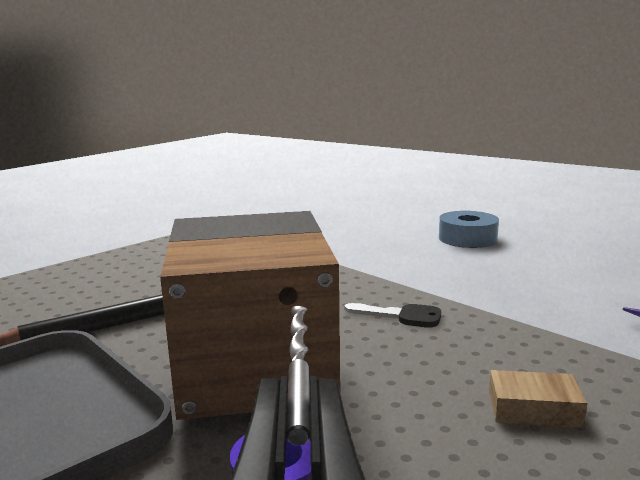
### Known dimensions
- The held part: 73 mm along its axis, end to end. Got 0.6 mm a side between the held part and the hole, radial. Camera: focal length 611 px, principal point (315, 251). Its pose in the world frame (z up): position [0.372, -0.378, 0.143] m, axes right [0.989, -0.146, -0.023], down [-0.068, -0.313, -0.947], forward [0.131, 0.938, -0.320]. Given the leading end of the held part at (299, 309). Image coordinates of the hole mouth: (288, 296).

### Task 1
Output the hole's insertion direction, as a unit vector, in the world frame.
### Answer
[0.00, 1.00, 0.00]

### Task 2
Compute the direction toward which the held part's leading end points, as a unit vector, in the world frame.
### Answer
[0.13, 0.99, 0.00]

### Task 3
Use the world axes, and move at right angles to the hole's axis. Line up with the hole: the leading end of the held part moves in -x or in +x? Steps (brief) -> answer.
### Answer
Move right ≈ -2.6 mm, along [0.97, 0.00, 0.22]
Move away from the camera ≈ -0.5 mm, along [0.22, 0.00, -0.97]
x: -2.6 × 0.97 + -0.5 × 0.22 = -2.6 mm
Final answer: -x

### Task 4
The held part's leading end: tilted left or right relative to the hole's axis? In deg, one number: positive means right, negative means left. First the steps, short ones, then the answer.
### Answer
Leading end at (299, 309)
50 mm back along its center line: (298, 385)
If it were straight, that would be at (321, 383)
The difference has a component of 22.8 px left
At about 3.68 px/mm, that's 22.8 / 3.68 = 6.2 mm
Its back end leans asin(6.2 / 50) = 7° that way, so its leading end points right
Final answer: 7

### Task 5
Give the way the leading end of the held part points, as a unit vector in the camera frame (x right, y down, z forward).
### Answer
[-0.02, -0.32, 0.95]

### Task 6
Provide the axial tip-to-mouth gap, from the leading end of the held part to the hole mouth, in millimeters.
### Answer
12.3 mm

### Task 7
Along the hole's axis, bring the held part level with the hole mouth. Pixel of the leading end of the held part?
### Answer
(295, 296)
